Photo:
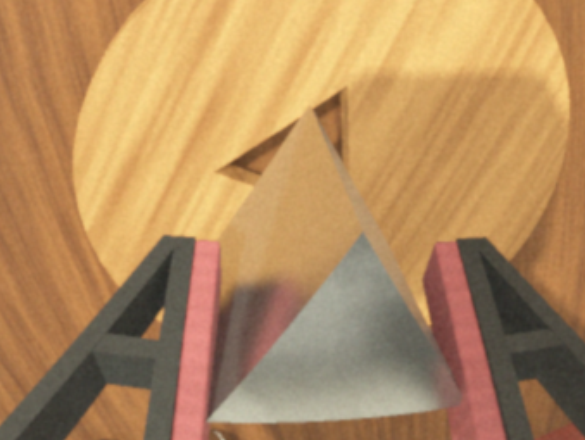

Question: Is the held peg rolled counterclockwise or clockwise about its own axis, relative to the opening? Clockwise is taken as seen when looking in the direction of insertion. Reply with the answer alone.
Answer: counterclockwise
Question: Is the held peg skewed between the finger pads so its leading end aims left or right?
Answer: left
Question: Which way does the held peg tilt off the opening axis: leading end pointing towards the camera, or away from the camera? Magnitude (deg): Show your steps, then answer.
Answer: If it were straight, the held peg would be seen about 35° from end-on
It's seen about 26° from end-on
Its tail end leans 35 - 26 = 9° towards the camera, so its leading end points away from the camera
=> 9 deg away
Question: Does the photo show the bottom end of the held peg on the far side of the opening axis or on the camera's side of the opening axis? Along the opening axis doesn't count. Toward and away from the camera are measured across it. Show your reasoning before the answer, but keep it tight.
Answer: Leading end at (304, 198), opening at (304, 161)
Gap along the axis ≈ 17.7 mm
Pushed straight in, it lands at (282, 136)
Its miss has a component of 31.1 px towards the camera
Scale that way ≈ 5.48 px/mm
Offset = 31.1 / 5.48 = 5.7 mm
=> camera's side
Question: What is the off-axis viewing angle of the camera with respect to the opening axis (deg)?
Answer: 32
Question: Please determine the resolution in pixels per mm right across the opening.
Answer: 6.4
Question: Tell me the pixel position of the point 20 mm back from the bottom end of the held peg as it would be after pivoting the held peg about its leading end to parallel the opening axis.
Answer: (342, 303)
